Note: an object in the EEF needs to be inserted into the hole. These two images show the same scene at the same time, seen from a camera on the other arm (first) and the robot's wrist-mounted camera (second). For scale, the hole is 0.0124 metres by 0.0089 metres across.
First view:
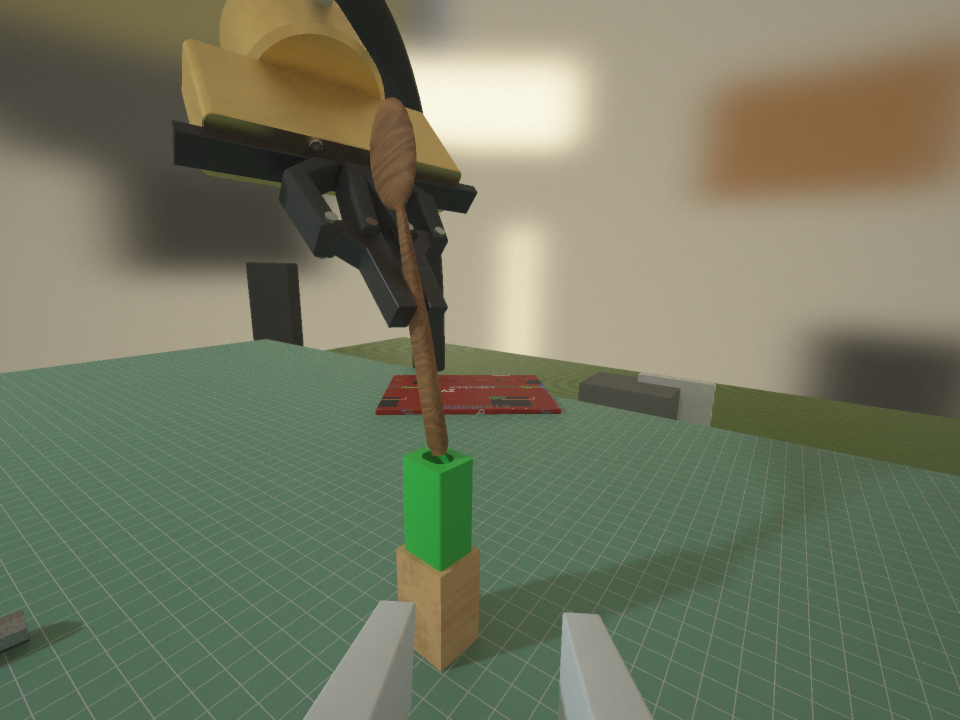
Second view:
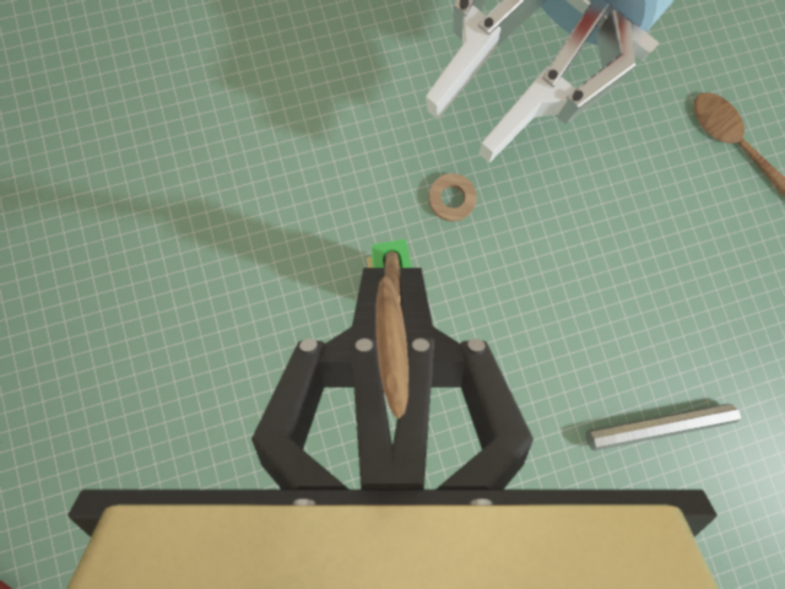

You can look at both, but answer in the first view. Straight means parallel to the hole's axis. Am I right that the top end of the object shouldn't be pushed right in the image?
No
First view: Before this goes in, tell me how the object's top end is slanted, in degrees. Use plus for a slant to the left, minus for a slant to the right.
+8.8°
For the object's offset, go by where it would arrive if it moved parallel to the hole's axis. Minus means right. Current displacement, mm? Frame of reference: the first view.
-1 mm
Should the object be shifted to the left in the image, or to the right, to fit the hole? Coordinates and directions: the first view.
It should be shifted to the left.
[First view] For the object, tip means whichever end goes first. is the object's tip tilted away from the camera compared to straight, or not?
no
